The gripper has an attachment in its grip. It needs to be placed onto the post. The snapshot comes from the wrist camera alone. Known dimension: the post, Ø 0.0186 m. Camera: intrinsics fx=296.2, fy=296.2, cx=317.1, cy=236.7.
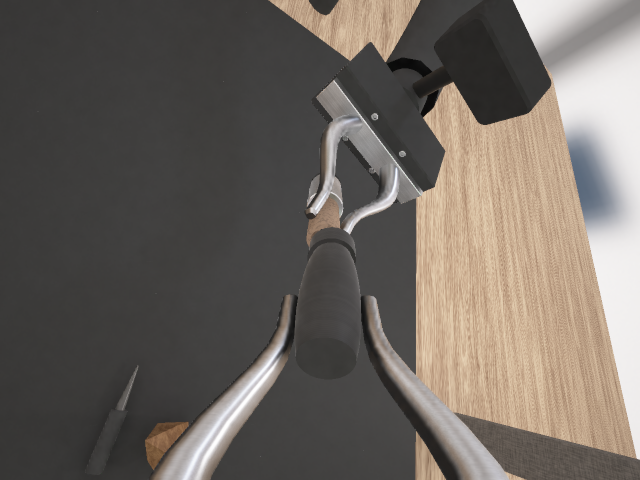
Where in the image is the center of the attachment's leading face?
(332, 247)
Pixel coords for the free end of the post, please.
(323, 241)
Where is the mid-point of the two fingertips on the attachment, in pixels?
(328, 301)
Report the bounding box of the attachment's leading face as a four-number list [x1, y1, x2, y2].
[309, 226, 355, 266]
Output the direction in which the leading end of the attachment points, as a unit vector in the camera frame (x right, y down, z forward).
[0.07, -0.47, 0.88]
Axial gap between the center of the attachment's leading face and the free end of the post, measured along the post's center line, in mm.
5.5 mm
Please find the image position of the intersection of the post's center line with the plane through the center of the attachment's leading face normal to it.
(323, 246)
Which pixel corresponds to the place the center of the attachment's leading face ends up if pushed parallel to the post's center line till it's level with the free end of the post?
(332, 241)
